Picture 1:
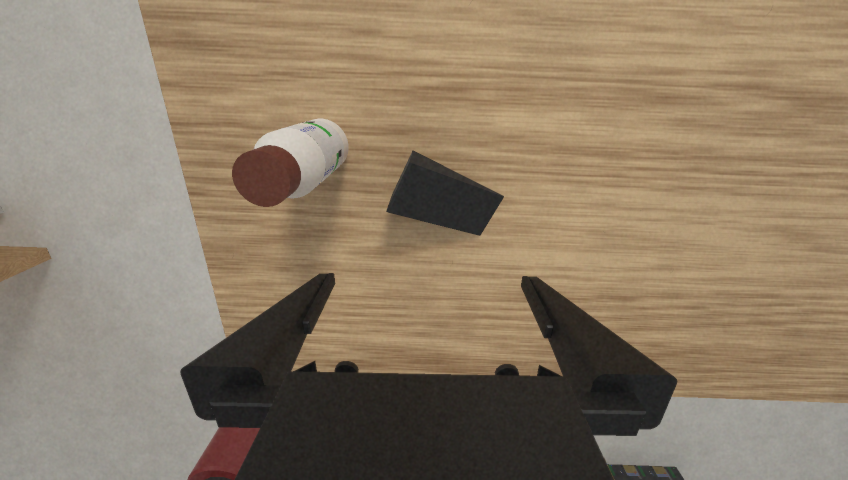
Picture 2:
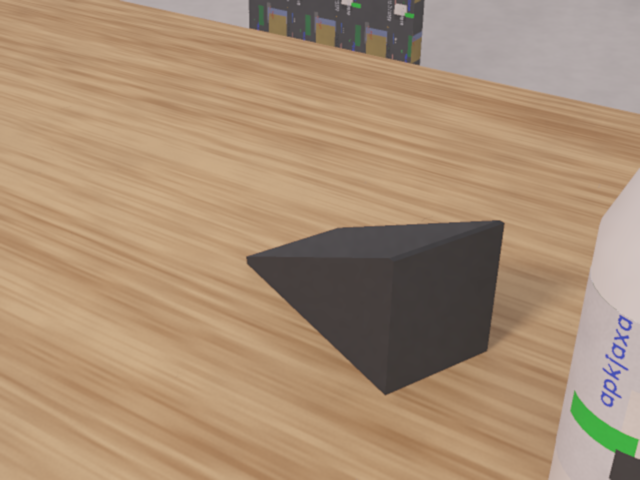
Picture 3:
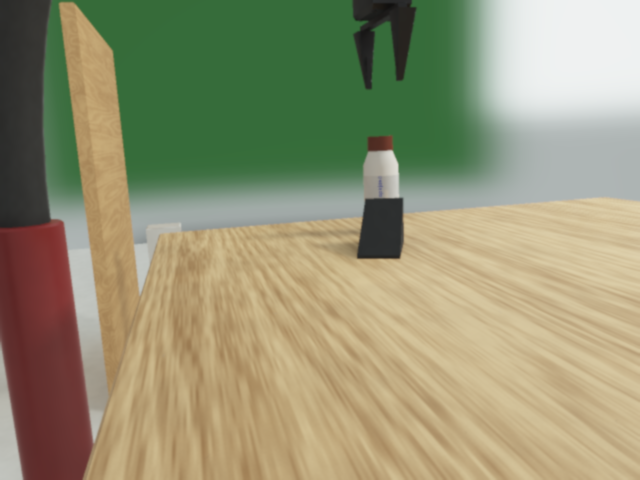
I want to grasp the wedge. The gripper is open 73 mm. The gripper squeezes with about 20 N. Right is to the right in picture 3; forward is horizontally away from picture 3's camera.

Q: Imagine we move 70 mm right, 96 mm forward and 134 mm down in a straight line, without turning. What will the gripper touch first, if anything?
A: The bottle
